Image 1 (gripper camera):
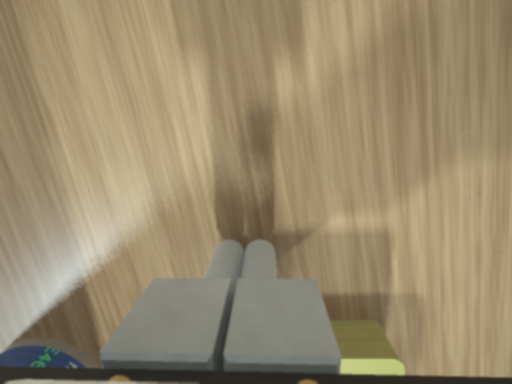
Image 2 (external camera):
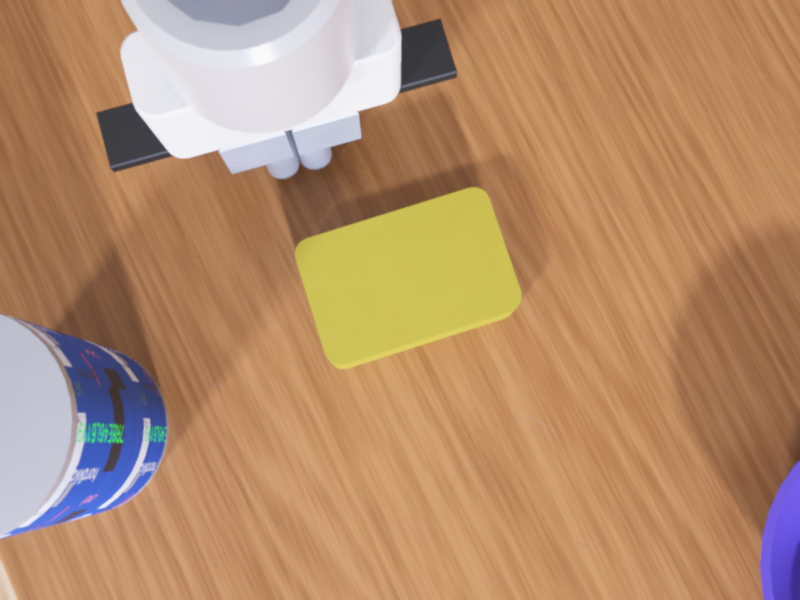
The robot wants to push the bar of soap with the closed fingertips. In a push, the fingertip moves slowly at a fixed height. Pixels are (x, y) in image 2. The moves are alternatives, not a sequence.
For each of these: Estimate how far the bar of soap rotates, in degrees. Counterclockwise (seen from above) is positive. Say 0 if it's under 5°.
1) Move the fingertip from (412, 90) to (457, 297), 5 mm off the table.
-40
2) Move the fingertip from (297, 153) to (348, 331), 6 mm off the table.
46
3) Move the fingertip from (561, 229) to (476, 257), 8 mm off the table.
0
